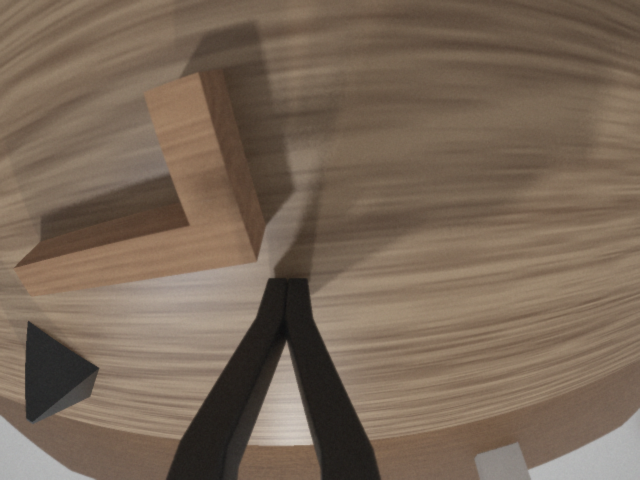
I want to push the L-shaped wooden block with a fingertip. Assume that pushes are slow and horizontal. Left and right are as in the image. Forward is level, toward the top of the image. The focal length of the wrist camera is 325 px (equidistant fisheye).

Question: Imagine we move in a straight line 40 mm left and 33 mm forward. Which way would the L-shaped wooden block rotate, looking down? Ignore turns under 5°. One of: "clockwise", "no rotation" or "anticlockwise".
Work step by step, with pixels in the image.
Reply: The push goes from (288, 292) to (173, 221).
In the image, it goes mostly left.
The center of mass is at (132, 227). Projected to the push's height, it's at (141, 217).
The push's line passes above the center of mass.
Pushing left, above the center of mass, turns it counterclockwise.
Answer: anticlockwise

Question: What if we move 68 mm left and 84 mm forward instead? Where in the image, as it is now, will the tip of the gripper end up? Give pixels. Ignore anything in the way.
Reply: (83, 90)

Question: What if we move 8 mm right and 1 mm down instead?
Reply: (308, 291)

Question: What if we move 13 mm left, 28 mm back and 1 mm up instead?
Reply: (263, 339)
